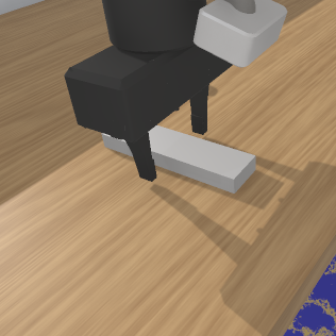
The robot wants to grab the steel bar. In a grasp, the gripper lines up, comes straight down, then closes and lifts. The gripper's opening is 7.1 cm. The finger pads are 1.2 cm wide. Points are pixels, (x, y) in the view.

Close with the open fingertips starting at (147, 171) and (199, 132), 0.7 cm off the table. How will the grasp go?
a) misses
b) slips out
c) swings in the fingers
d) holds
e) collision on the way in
d
